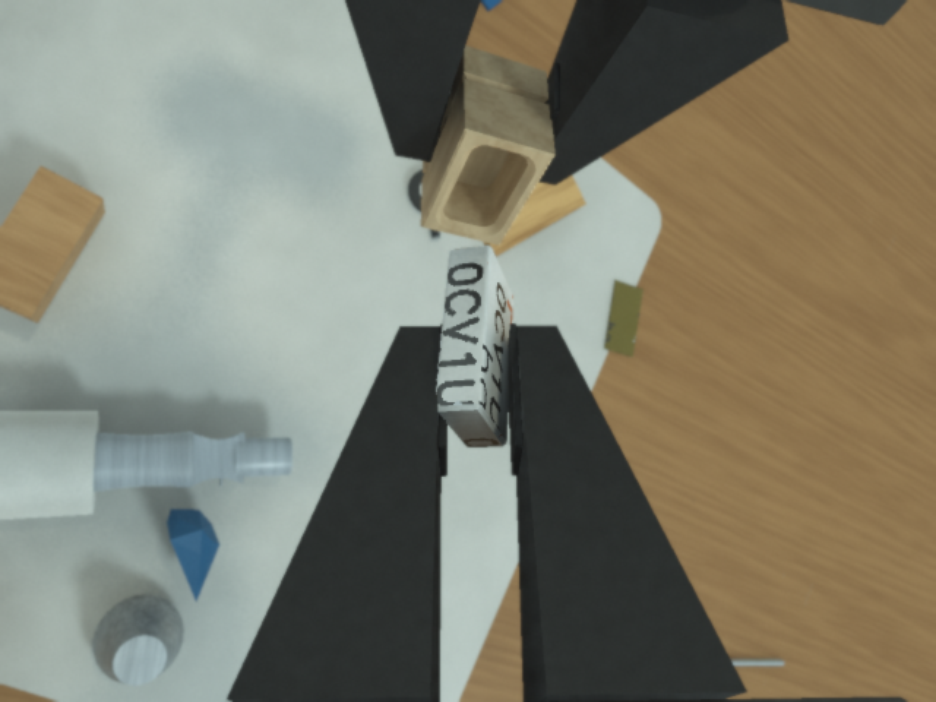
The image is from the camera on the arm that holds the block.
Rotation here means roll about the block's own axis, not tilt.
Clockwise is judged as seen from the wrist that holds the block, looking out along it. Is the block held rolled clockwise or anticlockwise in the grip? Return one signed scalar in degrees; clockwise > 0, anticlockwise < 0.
-17
